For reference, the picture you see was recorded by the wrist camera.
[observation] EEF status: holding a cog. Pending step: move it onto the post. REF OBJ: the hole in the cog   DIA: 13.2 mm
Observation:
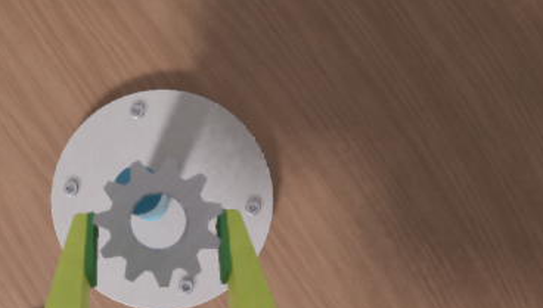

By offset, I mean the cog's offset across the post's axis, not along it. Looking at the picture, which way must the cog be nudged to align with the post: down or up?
Up

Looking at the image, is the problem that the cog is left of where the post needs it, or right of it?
It's right of it.

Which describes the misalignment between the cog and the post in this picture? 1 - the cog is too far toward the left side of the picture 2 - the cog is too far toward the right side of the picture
2

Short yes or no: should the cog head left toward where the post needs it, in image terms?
Yes

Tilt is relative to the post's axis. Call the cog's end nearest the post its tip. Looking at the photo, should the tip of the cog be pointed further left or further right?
It should be pointed further right.

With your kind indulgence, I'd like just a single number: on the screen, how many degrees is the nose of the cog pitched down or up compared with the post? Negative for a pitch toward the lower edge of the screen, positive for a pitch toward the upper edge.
+3°

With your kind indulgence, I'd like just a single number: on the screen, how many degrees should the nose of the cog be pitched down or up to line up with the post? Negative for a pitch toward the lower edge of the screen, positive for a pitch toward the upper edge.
-3°

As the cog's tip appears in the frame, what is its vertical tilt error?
Tip tilted up
